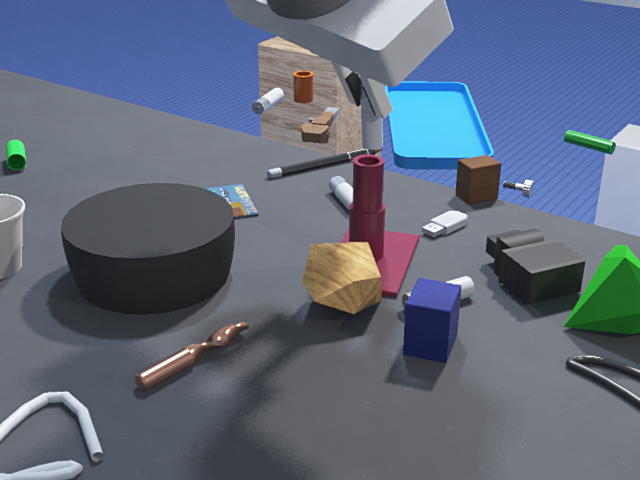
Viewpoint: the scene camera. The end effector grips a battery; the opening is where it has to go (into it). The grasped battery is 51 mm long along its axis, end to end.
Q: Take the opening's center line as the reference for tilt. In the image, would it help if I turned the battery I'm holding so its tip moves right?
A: No
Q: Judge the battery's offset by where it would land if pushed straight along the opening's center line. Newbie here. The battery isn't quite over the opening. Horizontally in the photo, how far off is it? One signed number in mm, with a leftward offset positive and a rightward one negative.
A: -2.4 mm
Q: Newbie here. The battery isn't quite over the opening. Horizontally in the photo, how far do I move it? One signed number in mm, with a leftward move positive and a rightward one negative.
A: +2.4 mm
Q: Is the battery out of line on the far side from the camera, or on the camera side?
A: On the camera side, 7.2 mm.
